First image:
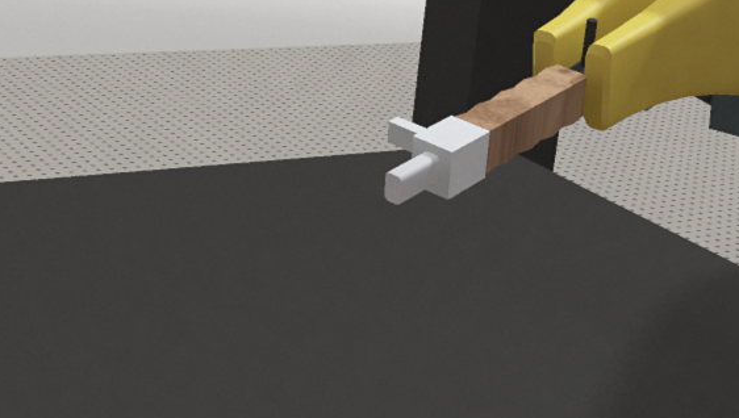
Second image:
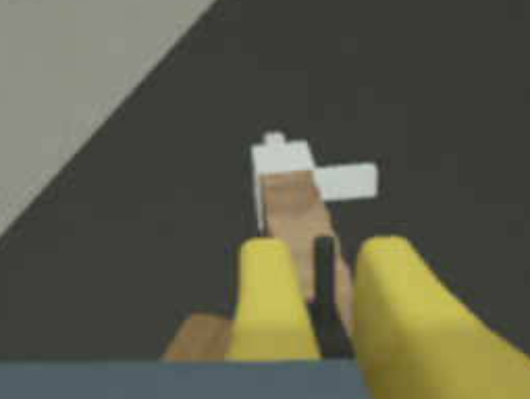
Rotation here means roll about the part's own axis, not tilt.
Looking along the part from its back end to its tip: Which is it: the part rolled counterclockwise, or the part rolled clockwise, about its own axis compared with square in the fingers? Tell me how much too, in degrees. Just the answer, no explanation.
5 degrees counterclockwise

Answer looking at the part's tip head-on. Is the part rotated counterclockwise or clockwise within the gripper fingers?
Clockwise

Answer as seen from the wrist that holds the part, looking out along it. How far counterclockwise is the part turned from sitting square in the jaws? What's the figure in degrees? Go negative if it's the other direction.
5
